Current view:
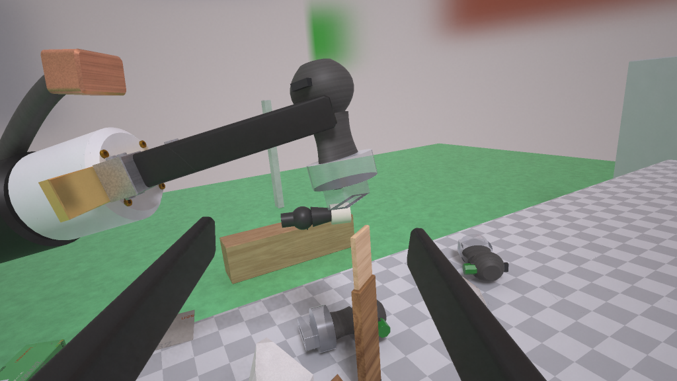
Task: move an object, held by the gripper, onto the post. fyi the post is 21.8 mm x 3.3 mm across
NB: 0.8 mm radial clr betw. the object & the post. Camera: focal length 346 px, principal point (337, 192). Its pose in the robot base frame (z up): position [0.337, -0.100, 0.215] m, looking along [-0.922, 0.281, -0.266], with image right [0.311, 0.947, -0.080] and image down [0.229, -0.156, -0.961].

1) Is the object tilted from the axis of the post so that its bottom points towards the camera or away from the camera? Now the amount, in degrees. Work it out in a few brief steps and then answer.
If it were straight, the object would be seen about 73° from end-on
It's seen about 78° from end-on
Its upper end leans 78 - 73 = 5° away from the camera, so its bottom points towards the camera
Answer: Towards, 5°
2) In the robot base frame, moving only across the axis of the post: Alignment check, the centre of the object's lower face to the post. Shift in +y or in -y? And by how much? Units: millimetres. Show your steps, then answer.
Move right ≈ 4.8 mm, along [0.34, 0.94, 0.00]
Move away from the camera ≈ 14.8 mm, along [-0.94, 0.34, 0.00]
y: 4.8 × 0.94 + 14.8 × 0.34 = 9.5 mm
Answer: +y, 9.5 mm
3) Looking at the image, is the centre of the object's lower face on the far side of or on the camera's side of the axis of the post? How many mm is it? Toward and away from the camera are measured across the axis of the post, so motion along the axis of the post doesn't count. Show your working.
Bottom at (350, 201), post at (360, 230)
Gap along the axis ≈ 24.3 mm
Pushed straight on, it lands at (353, 240)
Its miss has a component of 9.4 px towards the camera
Scale that way ≈ 0.63 px/mm
Offset = 9.4 / 0.63 = 14.9 mm
Answer: Camera's side, 14.9 mm
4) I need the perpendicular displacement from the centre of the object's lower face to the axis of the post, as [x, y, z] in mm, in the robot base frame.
[-12.3, 9.5, 0.0]
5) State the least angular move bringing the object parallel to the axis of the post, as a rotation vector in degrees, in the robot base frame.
[-7, 8, 0]
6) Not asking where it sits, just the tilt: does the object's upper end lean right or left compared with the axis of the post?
Left
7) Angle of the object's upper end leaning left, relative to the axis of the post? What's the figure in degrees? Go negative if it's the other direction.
+10
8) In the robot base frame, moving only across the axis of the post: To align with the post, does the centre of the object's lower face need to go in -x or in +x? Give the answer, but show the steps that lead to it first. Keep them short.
Move right ≈ 4.8 mm, along [0.34, 0.94, 0.00]
Move away from the camera ≈ 14.8 mm, along [-0.94, 0.34, 0.00]
x: 4.8 × 0.34 + 14.8 × -0.94 = -12.3 mm
Answer: -x
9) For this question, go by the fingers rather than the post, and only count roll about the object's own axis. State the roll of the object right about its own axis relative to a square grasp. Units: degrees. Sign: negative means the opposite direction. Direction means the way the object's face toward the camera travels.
-22
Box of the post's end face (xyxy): [352, 224, 367, 236]
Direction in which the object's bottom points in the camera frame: [0.25, 0.95, 0.17]
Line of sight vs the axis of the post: 68°
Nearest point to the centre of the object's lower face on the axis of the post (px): (357, 193)
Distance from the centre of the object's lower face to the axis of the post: 15.5 mm
